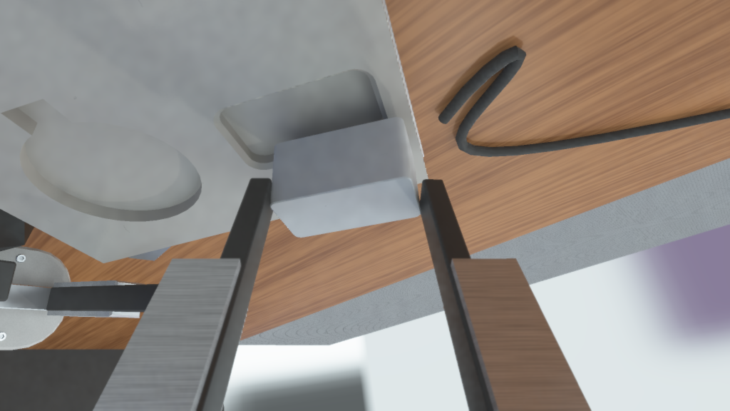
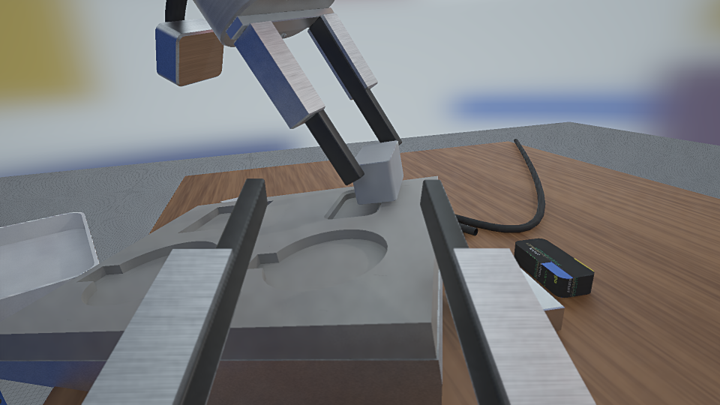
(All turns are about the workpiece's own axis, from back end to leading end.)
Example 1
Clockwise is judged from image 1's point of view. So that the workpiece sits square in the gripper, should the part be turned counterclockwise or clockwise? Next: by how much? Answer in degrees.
16.9° clockwise
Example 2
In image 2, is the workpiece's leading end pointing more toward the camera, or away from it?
away
